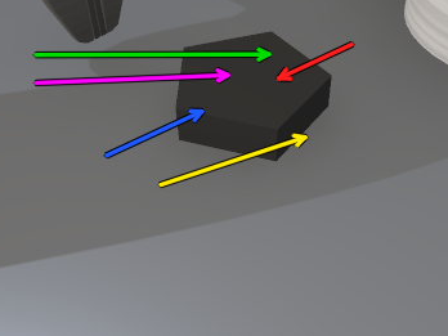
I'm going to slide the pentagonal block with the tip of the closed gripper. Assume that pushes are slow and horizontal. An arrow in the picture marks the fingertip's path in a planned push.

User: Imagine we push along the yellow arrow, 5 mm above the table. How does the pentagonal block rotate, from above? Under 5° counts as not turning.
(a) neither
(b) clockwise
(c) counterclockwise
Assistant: c
